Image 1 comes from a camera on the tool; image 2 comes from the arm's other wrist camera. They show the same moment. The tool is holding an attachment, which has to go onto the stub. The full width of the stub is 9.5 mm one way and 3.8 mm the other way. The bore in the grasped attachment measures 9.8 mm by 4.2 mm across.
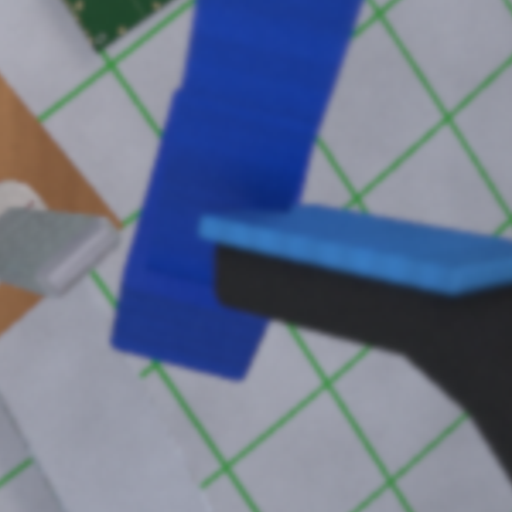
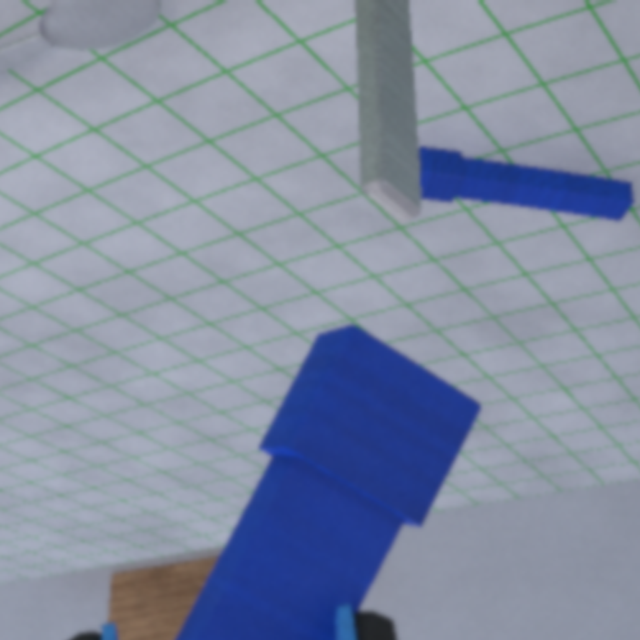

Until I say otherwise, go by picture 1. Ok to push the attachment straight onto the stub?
Not yet. Tilt the attachment's back end 22 deg down in the image and 19 deg away from the camera, pivoting on its leading end. Twist it 31 deg clockwise, as seen from its back end. Shift the attachment 1 mm down in the image and 4 mm toward the camera. Then push it straight on.
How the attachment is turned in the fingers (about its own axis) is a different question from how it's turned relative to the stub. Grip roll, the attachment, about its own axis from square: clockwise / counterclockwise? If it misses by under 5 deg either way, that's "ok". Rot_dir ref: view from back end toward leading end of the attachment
Clockwise
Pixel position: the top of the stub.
x=81, y=258
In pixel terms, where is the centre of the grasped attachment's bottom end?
x=202, y=272
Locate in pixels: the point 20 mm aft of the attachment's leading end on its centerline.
x=230, y=173
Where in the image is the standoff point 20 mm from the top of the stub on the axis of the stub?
x=143, y=271
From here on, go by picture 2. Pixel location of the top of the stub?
x=391, y=207
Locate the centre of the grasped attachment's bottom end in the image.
x=399, y=367
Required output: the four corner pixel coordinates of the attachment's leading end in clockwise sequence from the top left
x=316, y=332, x=352, y=321, x=485, y=405, x=441, y=408
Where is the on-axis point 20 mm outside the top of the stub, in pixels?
x=395, y=352
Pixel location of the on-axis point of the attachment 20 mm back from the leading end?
x=317, y=525
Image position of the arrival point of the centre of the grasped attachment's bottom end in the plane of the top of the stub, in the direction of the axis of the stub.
x=395, y=189
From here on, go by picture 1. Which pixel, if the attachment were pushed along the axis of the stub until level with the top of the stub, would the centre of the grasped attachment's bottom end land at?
x=121, y=256
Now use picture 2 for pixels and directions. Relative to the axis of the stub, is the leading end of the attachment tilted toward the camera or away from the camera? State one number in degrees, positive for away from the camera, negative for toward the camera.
-10
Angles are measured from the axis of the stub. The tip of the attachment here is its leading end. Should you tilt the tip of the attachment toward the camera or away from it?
away
